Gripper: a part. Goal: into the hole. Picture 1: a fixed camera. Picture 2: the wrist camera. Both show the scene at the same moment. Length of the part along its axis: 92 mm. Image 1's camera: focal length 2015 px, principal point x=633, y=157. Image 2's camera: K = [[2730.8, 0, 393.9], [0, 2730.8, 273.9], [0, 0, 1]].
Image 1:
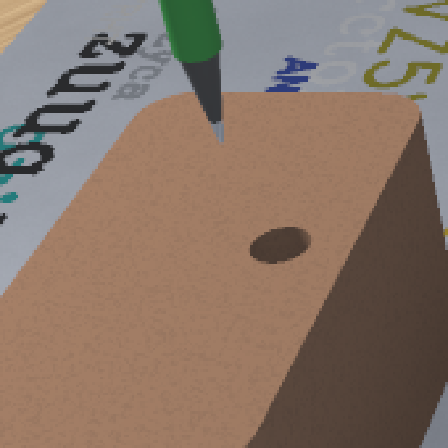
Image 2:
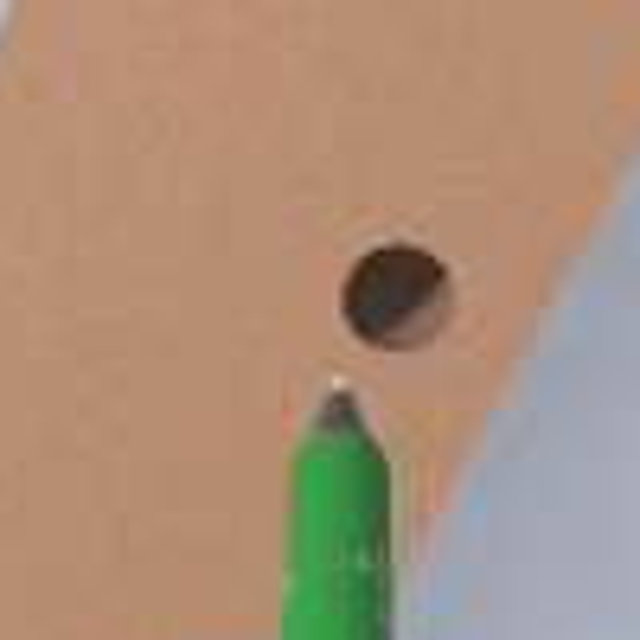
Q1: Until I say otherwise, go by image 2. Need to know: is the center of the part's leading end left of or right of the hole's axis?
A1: Left
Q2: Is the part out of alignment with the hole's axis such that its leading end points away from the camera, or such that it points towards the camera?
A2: Towards
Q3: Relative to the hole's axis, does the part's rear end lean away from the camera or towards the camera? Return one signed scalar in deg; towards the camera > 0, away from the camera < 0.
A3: -5
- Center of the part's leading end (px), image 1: x=221, y=141
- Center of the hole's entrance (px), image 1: x=280, y=244
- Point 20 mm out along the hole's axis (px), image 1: x=253, y=133
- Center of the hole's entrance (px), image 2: x=398, y=299
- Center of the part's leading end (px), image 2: x=340, y=379
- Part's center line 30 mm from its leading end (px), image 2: x=338, y=561
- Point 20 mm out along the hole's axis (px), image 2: x=402, y=376
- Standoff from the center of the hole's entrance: 20.1 mm
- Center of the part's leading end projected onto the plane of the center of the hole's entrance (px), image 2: x=342, y=302
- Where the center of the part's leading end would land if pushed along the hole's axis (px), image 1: x=250, y=253
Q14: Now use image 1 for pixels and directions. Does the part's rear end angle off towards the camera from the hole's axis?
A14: Yes
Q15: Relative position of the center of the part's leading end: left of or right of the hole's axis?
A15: Left
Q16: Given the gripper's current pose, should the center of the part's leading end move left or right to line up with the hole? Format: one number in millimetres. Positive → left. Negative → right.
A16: -4.8
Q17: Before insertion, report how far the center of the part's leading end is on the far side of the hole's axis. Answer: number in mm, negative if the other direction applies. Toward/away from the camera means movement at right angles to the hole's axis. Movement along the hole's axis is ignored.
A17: -0.2
